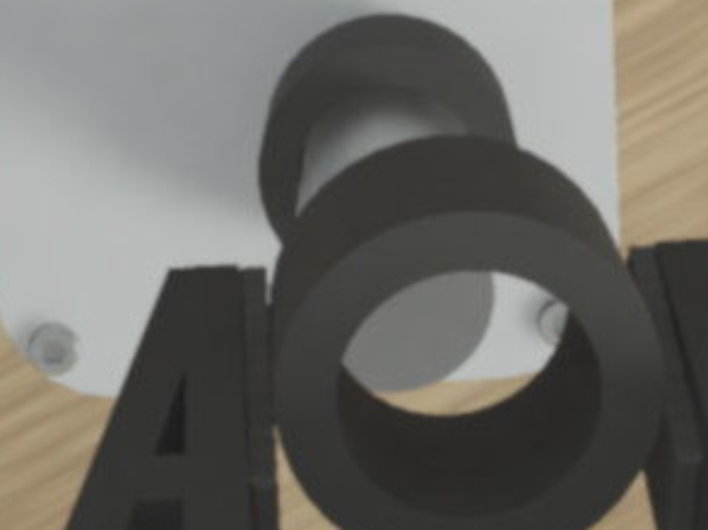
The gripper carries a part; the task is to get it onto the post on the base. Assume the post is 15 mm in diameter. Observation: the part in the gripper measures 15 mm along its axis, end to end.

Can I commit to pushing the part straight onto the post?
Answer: No. Tilt the part's back end 3.3° left and 4.1° to the near side, pivoting on its leading end. Shift the part 3.7 mm left and 4.8 mm to the far side. Then push it straight on.
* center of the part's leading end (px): (446, 302)
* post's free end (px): (390, 294)
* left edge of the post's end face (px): (287, 299)
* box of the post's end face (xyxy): [287, 194, 494, 392]
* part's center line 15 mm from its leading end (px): (469, 396)
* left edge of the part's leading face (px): (269, 315)
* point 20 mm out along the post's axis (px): (392, 386)
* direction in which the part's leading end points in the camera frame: [-0.02, -0.33, 0.94]
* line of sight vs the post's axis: 17.1°
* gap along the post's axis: 17.9 mm
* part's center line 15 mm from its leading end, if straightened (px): (453, 379)
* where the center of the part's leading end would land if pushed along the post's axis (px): (439, 228)
